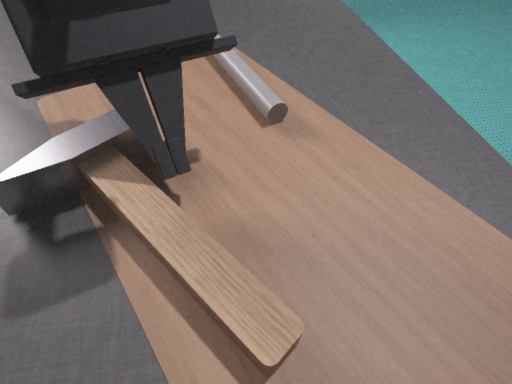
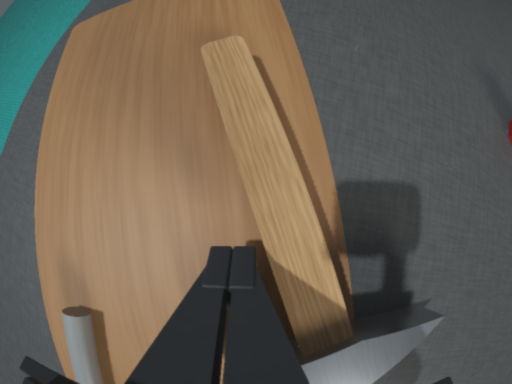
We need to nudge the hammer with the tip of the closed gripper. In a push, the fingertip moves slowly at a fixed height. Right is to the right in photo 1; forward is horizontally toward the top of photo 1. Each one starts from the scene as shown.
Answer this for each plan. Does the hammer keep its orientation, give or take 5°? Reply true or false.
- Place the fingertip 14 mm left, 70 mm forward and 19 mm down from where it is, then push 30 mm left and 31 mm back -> true
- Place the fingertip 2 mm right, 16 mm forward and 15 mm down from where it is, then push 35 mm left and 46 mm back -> false
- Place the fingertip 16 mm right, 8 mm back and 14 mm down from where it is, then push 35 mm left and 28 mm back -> false
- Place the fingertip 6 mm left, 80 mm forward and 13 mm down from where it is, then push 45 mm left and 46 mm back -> true
